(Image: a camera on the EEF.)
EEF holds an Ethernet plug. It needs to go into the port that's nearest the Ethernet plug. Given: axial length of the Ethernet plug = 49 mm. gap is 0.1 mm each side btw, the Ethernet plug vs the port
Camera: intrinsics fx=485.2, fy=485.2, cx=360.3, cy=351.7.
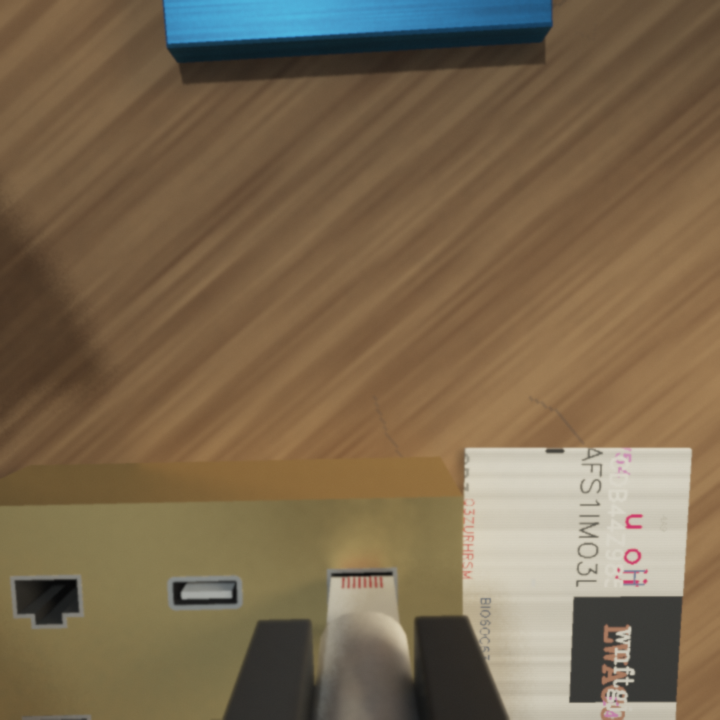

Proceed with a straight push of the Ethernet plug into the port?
Yes. It's lined up and straight, so guide it straight in.
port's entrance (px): (362, 589)
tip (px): (362, 593)
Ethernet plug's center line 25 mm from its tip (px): (364, 697)
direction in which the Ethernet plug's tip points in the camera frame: [-0.01, -0.08, 1.00]
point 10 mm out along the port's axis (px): (363, 622)
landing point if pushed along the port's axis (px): (362, 589)
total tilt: 0°
